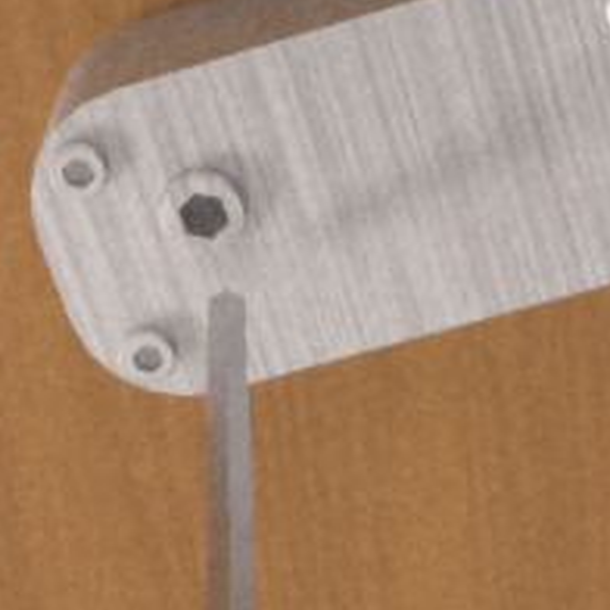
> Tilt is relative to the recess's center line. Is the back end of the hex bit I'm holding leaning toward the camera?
No.
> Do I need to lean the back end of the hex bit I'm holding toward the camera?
Yes.
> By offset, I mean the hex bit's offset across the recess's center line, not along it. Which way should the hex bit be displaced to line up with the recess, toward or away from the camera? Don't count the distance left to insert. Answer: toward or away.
toward
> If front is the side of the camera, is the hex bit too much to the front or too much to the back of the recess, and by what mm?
Too much to the back, 6.6 mm.
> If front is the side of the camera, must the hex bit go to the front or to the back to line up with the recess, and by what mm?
To the front, 6.6 mm.
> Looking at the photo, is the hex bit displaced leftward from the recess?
No
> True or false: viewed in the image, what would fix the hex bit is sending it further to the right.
False
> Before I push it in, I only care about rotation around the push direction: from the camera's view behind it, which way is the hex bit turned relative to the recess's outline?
Clockwise
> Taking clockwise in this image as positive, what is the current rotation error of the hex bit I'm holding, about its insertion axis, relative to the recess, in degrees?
+17.7°
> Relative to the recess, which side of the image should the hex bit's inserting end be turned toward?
Right
